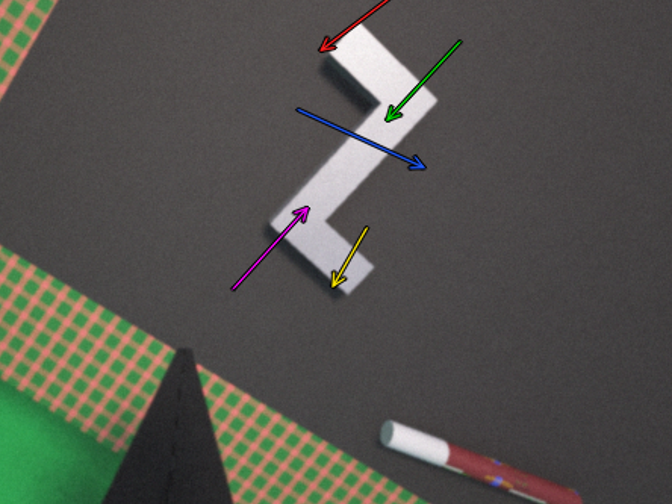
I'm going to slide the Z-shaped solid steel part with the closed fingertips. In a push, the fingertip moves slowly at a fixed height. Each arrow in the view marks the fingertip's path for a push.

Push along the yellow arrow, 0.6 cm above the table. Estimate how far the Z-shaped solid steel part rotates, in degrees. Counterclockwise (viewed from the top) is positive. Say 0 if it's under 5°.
-12
